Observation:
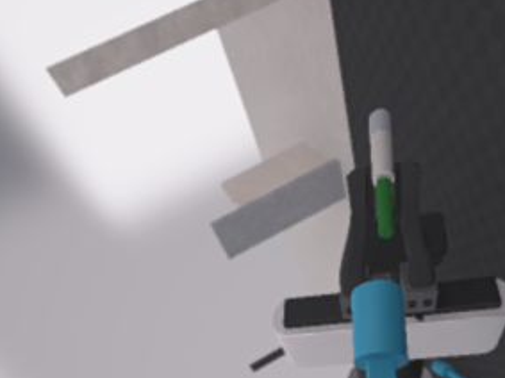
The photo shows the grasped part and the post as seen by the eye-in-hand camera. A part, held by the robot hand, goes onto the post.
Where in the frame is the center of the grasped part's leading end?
(377, 293)
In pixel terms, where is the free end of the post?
(386, 234)
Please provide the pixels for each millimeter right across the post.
2.8
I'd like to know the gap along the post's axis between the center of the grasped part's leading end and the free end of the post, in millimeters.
25.9 mm
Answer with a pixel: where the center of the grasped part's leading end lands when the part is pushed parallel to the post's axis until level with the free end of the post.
(374, 229)
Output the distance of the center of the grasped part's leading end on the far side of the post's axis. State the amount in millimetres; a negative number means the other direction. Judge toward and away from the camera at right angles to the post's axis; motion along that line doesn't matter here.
-3.7
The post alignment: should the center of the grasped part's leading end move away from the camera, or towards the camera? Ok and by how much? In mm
away, 3.7 mm
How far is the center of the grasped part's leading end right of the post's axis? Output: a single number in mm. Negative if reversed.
-4.4
